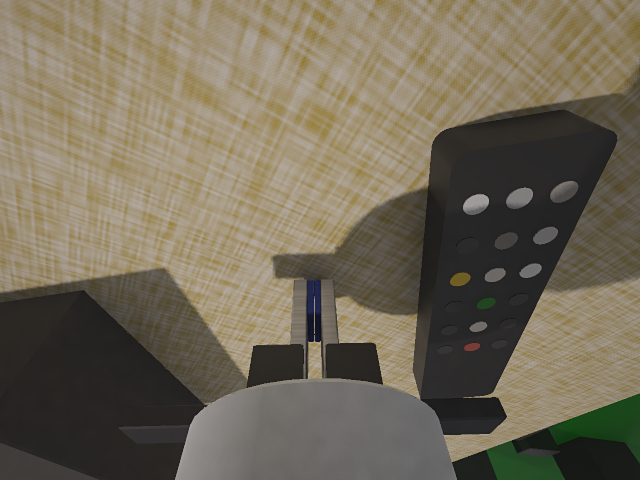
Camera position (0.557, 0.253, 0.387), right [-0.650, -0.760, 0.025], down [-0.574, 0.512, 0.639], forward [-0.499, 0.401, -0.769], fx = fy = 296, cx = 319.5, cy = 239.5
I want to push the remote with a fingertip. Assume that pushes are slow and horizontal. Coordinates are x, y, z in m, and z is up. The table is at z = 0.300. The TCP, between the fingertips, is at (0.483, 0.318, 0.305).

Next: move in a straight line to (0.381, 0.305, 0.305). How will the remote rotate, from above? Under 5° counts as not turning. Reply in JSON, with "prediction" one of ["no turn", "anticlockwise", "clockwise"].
{"prediction": "anticlockwise"}

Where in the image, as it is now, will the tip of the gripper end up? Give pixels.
(445, 369)

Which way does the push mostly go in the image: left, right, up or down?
right

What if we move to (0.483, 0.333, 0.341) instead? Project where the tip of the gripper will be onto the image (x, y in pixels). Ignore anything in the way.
(282, 392)

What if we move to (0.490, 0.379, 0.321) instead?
(201, 373)
